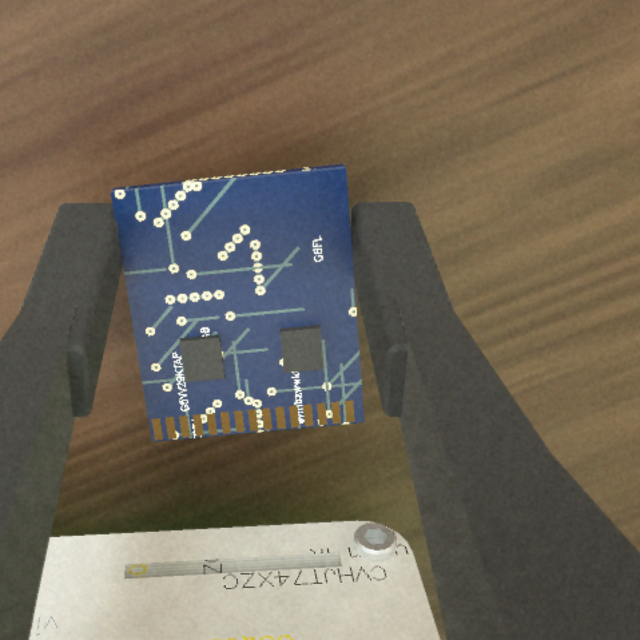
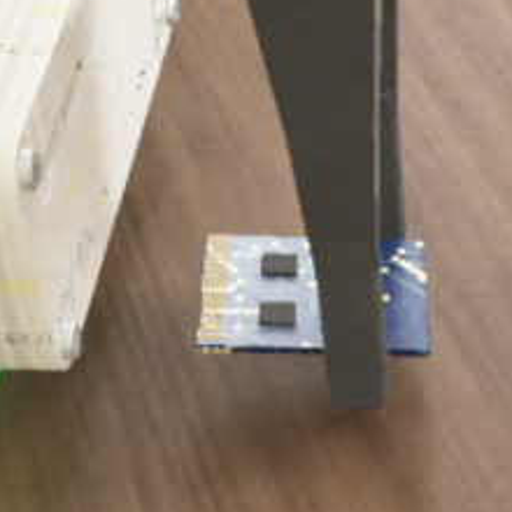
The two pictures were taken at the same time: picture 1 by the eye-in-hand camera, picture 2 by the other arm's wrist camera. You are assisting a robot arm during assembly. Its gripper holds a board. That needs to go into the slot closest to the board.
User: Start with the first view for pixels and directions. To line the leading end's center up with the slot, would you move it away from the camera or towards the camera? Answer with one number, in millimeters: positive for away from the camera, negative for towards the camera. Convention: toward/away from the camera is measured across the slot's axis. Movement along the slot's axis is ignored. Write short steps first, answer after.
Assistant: The first view: leading end at (257, 430), slot at (233, 565)
The second view: leading end at (201, 291), slot at (89, 245)
Let g be the gap along the axis, d the offset away from the first view's camera, and s the offset to the right in the first view
s ≈ 3.6 mm
In the first view it looks 18.8 mm out along the axis: 0.69 g + 0.72 d - 0.01 s = 18.8
In the second view it looks 19.3 mm out along the axis: 0.97 g + 0.15 d - 0.21 s = 19.3
Solving: g = 19.5 mm, d = 7.5 mm
Final answer: -7.5
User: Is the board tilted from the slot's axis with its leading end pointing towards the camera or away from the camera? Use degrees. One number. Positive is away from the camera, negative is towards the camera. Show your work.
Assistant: If it were straight, the board would be seen about 51° from end-on
It's seen about 58° from end-on
Its back end leans 58 - 51 = 7° away from the camera, so its leading end points towards the camera
Final answer: -7
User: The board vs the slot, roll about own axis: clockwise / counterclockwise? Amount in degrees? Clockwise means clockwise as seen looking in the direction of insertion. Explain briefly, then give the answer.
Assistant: Across its leading end, its midline runs from (152, 439) to (363, 420)
Matched to the slot, that would run from (152, 443) to (362, 416)
So it's rolled about 4° clockwise
Final answer: 4° clockwise
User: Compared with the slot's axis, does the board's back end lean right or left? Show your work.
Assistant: Leading end at (257, 430)
30 mm back along its center line: (235, 239)
If it were straight, that would be at (259, 249)
The difference has a component of 24.5 px left
At about 7.49 px/mm, that's 24.5 / 7.49 = 3.3 mm
Its back end leans asin(3.3 / 30) = 6° that way, so its leading end points right
Final answer: Left
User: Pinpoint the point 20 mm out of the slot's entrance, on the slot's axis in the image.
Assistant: (232, 461)
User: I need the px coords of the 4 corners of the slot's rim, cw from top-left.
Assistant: (124, 564), (338, 552), (342, 566), (124, 579)
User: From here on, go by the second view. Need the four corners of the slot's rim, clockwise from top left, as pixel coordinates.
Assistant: (105, 181), (108, 193), (71, 313), (68, 301)
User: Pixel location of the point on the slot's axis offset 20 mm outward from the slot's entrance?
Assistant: (202, 244)
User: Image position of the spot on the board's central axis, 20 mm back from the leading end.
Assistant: (317, 294)
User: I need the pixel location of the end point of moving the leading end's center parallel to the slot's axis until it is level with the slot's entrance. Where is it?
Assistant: (91, 291)
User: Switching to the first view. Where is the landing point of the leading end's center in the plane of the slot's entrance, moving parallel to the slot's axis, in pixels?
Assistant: (256, 529)
